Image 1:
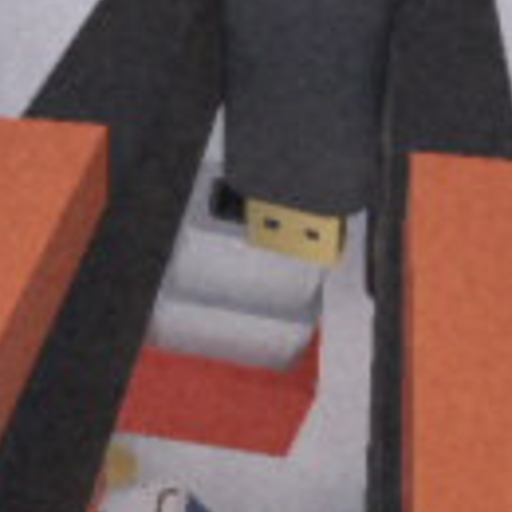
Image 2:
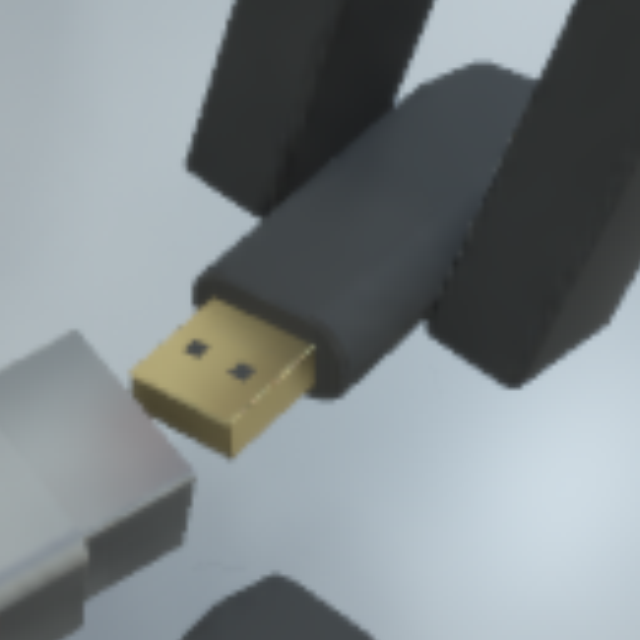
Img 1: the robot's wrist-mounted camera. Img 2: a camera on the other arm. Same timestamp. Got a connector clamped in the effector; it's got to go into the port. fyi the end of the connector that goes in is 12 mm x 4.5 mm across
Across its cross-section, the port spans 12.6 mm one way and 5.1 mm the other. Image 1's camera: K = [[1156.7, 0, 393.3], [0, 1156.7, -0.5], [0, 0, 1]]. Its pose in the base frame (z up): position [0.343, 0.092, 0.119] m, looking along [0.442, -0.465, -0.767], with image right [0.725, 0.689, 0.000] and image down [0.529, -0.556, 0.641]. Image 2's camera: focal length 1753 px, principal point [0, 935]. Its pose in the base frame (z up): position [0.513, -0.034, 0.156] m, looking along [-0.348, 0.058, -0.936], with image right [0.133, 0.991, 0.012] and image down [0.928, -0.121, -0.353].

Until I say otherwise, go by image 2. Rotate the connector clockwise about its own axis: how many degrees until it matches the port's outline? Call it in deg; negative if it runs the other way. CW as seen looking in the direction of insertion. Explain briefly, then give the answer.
Across its tip, its midline runs from [129, 390] to [229, 444]
Matched to the port, that would run from [129, 378] to [229, 455]
So it's rolled about 14° clockwise
Answer: -14
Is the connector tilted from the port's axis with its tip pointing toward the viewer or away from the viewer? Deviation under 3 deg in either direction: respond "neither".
Toward
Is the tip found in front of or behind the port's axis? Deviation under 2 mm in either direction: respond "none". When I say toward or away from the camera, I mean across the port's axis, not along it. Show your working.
Image 2: tip at [178, 416], port at [128, 438]
Image 1: tip at [295, 244], port at [264, 206]
Let g be the gap along the axis, d the offset away from image 2's camera, and s the offset downward in image 2
s ≈ 0.4 mm
In image 2 it looks 4.8 mm out along the axis: 0.92 g - 0.39 d = 4.8
In image 1 it looks -3.2 mm out along the axis: 0.65 g + 0.58 d + 0.49 s = -3.2
Solving: g = 1.9 mm, d = -7.9 mm
Answer: In front
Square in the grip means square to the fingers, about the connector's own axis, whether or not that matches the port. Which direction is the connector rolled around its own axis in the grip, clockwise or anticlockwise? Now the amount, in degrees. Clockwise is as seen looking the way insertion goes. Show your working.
Across its tip, its midline runs from [129, 390] to [229, 444]
Square in the fingers, that would run from [129, 380] to [229, 454]
So it's rolled about 12° clockwise
Answer: Clockwise, 12 deg
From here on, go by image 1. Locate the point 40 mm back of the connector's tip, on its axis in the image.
[307, 6]
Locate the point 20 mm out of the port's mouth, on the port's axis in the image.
[302, 105]
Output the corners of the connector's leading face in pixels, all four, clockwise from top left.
[257, 220], [345, 243], [335, 270], [245, 246]
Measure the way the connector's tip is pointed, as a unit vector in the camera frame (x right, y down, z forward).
[-0.08, 0.77, 0.63]
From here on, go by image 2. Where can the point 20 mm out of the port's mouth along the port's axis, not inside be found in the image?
[298, 344]
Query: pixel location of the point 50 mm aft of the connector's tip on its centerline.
[517, 114]
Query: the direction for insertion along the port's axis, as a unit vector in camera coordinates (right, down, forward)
[-0.83, 0.51, -0.20]
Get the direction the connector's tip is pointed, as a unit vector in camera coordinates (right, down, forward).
[-0.69, 0.67, -0.27]
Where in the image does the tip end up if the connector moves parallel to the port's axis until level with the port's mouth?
[162, 426]
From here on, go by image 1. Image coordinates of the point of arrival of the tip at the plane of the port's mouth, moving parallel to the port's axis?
[292, 253]
